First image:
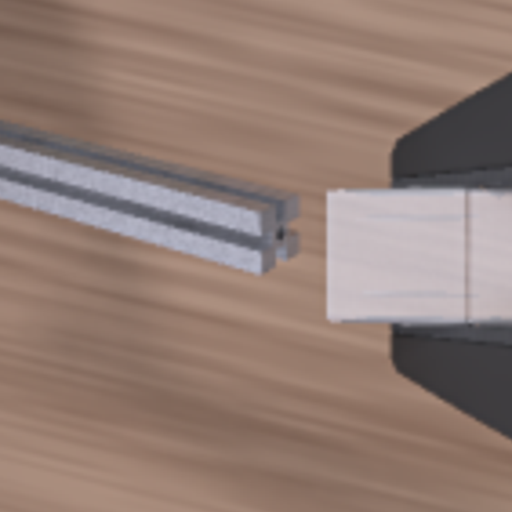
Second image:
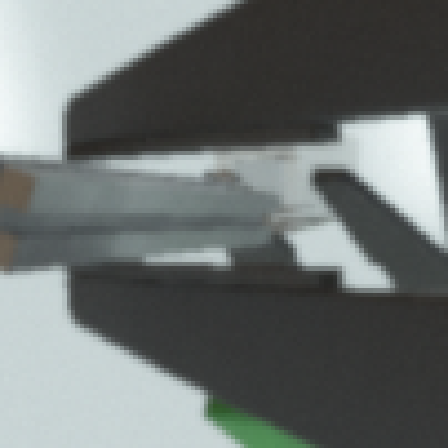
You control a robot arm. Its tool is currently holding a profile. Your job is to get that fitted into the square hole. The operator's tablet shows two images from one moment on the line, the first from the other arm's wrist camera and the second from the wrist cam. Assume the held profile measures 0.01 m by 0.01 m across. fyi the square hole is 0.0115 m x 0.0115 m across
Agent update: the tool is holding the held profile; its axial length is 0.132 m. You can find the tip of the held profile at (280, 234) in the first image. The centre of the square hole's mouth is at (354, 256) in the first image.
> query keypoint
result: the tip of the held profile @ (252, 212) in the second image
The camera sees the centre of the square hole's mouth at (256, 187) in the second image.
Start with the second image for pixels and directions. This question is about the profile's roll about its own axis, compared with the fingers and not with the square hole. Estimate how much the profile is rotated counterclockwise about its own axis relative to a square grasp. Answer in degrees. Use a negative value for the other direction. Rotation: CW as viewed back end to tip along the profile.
-20
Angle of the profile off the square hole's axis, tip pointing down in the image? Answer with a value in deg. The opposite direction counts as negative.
3
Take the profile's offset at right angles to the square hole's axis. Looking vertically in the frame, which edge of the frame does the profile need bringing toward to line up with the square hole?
The top edge
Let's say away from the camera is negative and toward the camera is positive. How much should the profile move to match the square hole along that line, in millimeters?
-3 mm
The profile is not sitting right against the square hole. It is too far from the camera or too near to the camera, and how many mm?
Too near to the camera, by 3 mm.
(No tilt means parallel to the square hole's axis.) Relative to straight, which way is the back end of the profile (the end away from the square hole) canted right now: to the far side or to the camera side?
Camera side
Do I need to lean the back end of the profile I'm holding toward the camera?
No.
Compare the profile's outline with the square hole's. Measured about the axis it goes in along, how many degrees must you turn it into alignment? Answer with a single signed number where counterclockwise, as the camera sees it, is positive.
+20 degrees
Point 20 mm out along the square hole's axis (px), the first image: (240, 256)
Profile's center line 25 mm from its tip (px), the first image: (155, 200)
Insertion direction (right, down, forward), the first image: [0.94, 0.00, -0.34]
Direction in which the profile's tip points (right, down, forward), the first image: [0.88, 0.23, -0.42]
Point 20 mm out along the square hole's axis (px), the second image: (214, 195)
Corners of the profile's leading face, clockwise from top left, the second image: (237, 181), (283, 197), (267, 244), (221, 228)
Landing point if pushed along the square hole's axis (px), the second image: (272, 208)
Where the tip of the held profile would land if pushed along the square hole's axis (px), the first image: (342, 233)
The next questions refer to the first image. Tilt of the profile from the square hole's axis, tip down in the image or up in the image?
Down
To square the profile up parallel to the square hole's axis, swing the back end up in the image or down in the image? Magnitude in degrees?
13 degrees down
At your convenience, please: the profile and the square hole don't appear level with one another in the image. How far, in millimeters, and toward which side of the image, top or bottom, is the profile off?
Toward the top, 3 mm
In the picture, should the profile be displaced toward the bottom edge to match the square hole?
Yes
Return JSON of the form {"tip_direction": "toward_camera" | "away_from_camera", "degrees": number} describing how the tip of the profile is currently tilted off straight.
{"tip_direction": "toward_camera", "degrees": 5}
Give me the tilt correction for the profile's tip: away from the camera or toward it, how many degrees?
Away from the camera, 5°
